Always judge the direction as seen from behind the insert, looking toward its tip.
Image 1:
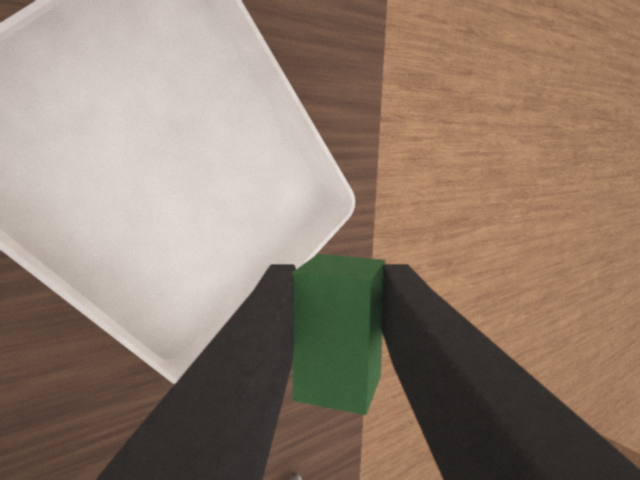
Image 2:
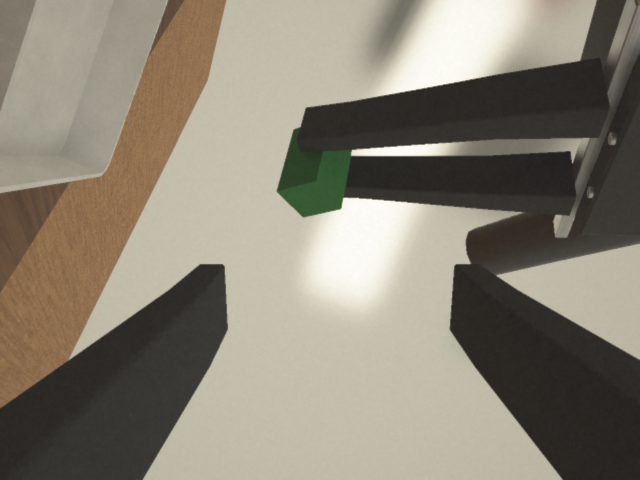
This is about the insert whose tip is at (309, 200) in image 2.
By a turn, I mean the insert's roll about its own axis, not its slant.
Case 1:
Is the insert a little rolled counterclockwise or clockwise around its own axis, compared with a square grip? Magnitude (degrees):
clockwise, 18°
